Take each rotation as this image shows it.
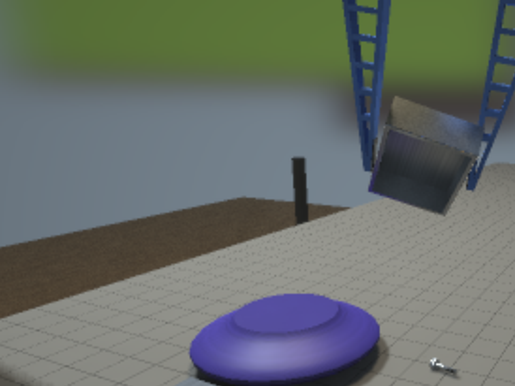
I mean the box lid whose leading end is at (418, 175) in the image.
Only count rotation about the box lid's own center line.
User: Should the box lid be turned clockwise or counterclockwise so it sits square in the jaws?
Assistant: Counterclockwise
